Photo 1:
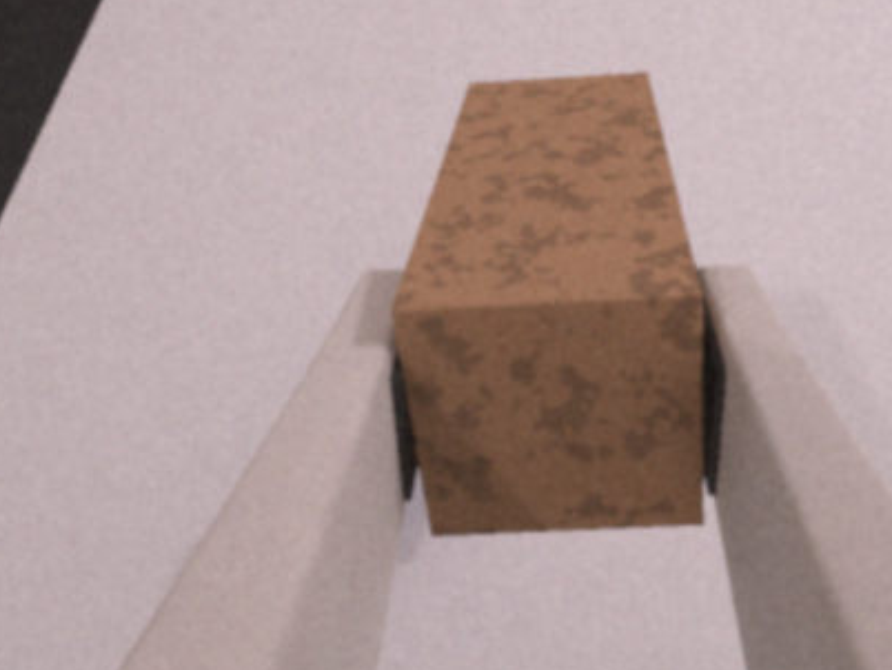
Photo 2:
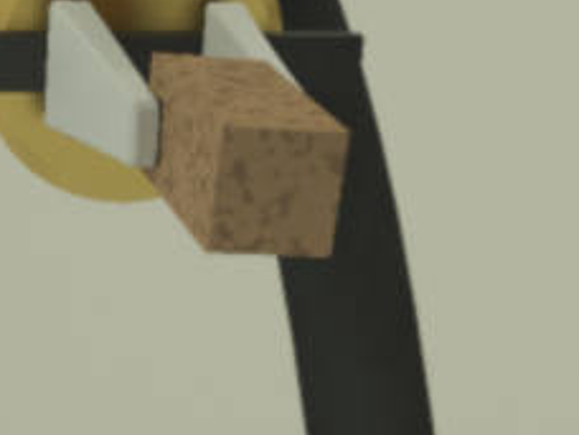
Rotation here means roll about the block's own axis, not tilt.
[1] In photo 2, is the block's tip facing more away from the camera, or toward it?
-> toward

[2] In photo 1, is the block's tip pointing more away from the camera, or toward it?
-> away

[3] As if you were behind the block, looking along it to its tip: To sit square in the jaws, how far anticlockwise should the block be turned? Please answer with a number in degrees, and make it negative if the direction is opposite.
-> -4

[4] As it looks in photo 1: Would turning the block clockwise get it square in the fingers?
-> yes
